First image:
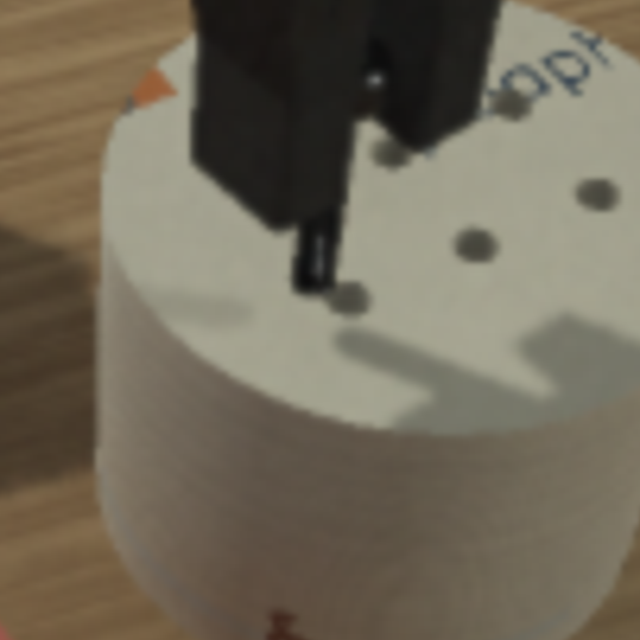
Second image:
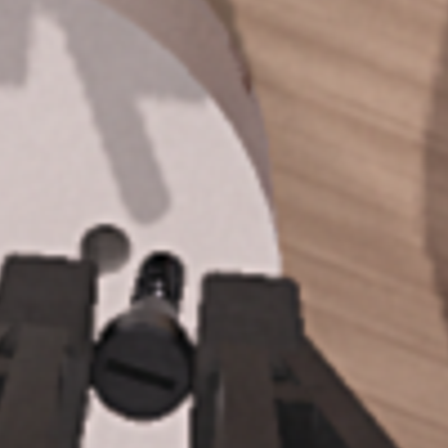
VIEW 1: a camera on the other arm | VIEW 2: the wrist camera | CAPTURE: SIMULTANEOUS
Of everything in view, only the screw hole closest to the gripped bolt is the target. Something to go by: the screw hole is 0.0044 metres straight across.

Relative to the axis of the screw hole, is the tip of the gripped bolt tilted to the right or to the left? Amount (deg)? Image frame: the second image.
3° right
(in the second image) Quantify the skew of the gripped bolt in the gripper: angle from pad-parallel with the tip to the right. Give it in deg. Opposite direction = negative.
+3
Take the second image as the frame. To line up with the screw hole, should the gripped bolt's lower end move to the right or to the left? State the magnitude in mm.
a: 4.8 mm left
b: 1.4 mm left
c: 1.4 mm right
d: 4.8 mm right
a
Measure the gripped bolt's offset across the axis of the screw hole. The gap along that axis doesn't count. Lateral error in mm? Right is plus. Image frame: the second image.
4.8 mm
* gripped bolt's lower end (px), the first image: (312, 284)
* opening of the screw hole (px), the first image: (348, 298)
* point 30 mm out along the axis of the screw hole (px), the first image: (397, 2)
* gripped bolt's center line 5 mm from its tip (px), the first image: (318, 237)
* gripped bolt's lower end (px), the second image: (162, 272)
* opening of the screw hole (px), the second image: (105, 249)
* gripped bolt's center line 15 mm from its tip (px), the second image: (148, 339)
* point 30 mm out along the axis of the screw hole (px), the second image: (86, 371)
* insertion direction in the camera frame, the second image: [0.09, -0.22, 0.97]
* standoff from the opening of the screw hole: 4.3 mm
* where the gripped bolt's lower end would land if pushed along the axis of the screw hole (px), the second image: (163, 256)
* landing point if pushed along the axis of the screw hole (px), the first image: (306, 321)
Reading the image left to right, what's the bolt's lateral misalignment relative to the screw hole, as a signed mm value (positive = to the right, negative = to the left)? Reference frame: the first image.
-3.3 mm
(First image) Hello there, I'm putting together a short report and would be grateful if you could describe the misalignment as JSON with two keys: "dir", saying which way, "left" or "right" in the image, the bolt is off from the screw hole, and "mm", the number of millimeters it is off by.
{"dir": "left", "mm": 3.3}
